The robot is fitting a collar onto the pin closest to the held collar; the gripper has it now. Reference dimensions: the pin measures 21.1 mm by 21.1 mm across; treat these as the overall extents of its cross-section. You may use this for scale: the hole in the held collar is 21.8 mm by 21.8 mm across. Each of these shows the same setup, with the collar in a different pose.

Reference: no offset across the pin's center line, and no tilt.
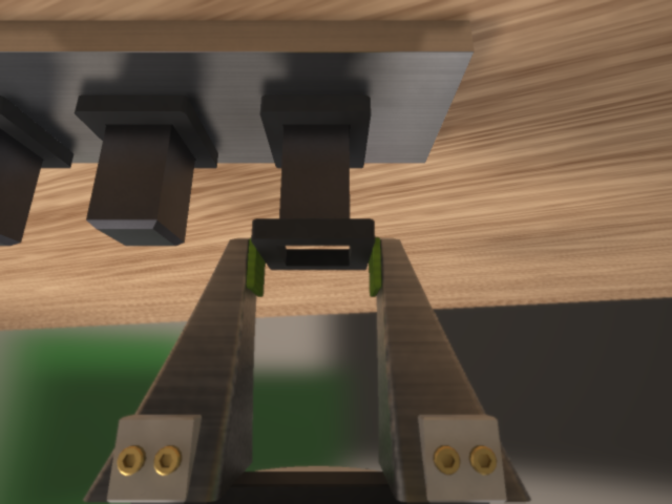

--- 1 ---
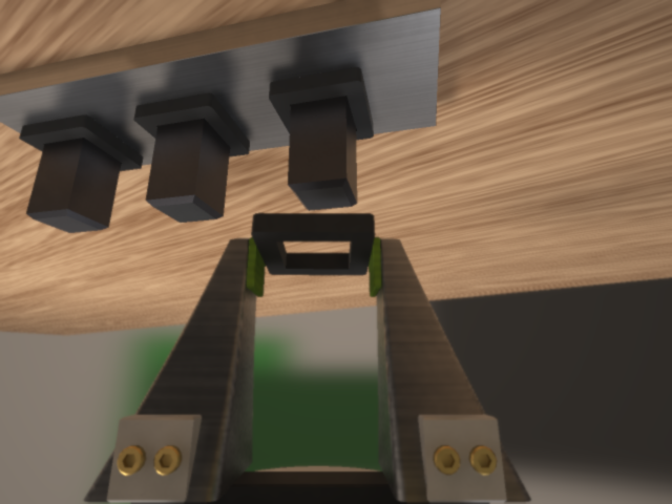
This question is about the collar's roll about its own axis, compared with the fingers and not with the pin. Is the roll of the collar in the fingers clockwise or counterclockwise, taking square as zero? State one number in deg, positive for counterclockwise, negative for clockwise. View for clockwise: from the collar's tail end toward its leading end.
0
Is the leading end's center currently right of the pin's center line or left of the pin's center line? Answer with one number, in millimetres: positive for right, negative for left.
-2.6
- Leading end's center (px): (316, 239)

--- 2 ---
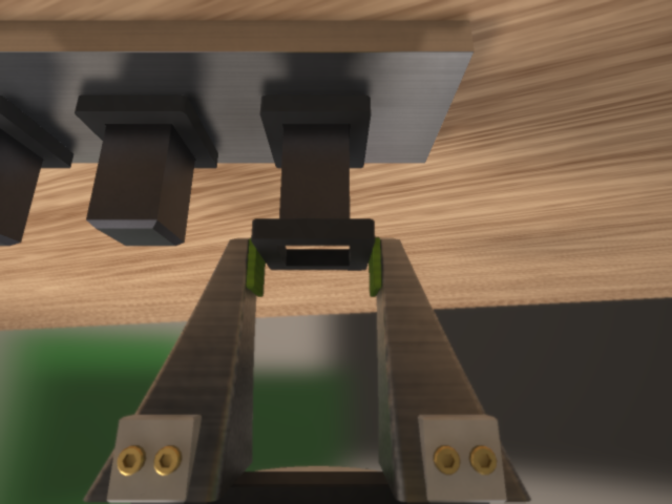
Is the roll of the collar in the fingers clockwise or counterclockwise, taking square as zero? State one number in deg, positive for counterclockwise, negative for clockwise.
0
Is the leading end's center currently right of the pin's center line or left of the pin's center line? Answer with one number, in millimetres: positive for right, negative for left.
0.0
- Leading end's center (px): (316, 238)

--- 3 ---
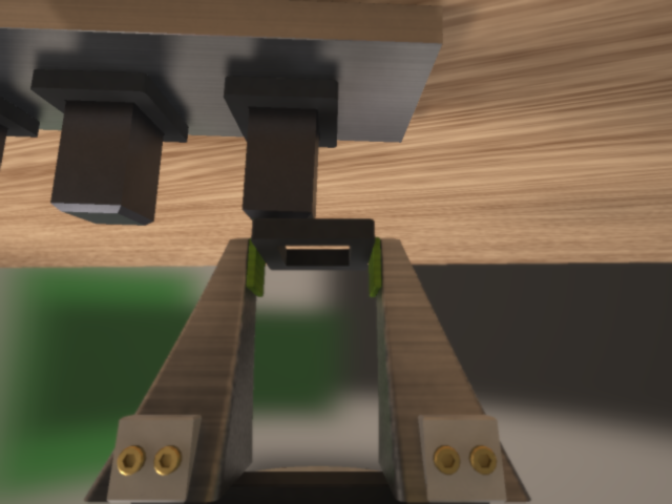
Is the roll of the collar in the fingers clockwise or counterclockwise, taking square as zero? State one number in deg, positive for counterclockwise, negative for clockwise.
0
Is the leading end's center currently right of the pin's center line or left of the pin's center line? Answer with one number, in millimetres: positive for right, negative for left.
11.4
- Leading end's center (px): (316, 238)

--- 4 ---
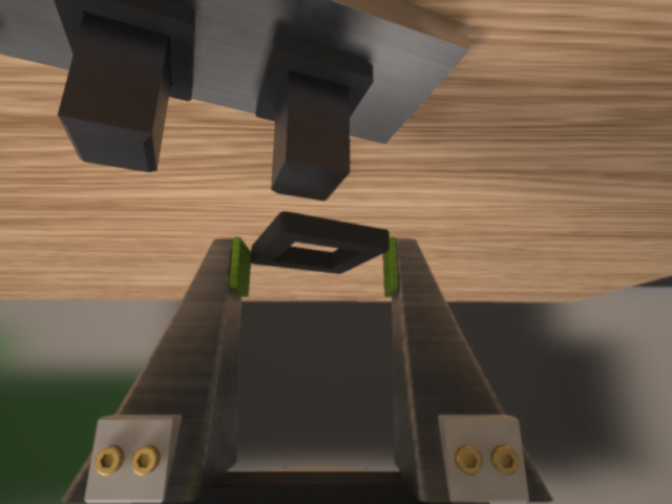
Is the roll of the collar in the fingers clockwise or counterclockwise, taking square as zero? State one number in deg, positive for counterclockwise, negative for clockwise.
-26
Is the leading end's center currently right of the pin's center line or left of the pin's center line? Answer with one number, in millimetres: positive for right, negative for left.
2.9
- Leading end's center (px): (316, 238)

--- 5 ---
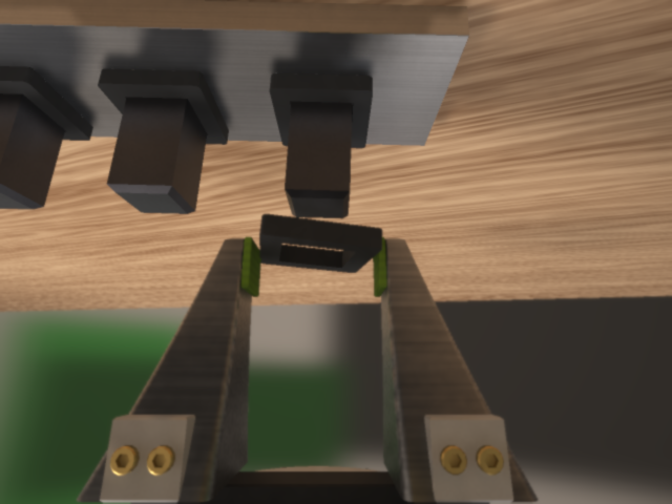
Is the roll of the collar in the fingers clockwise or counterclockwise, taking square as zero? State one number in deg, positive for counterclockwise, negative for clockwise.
-10
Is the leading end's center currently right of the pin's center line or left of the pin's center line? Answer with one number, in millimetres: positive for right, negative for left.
-0.2
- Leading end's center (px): (316, 238)

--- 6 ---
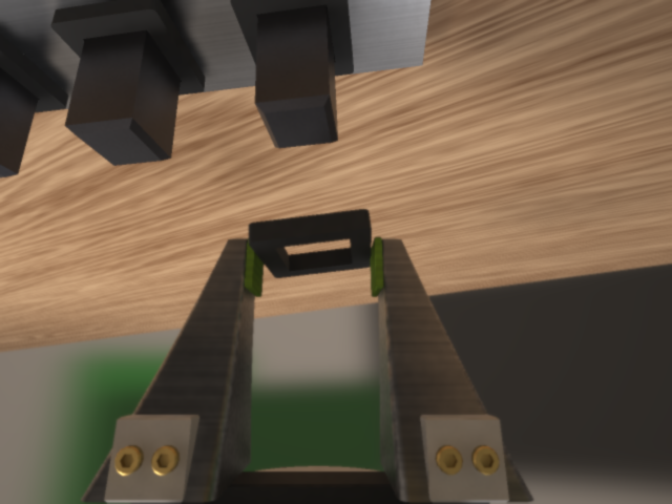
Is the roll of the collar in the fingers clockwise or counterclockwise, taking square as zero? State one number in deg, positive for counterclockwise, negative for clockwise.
4
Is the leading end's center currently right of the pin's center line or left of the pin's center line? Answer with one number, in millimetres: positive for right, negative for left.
4.2
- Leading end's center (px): (315, 238)

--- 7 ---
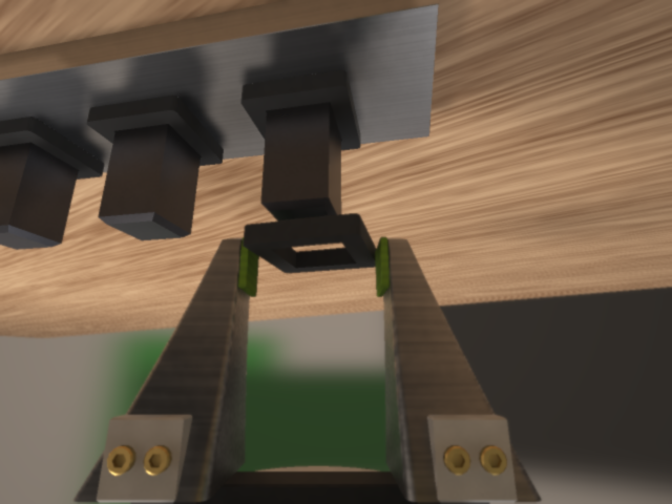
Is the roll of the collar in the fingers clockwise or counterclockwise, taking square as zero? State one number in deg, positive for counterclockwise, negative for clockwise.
14
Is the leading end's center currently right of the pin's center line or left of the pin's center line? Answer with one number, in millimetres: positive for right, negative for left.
4.3
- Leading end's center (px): (316, 238)
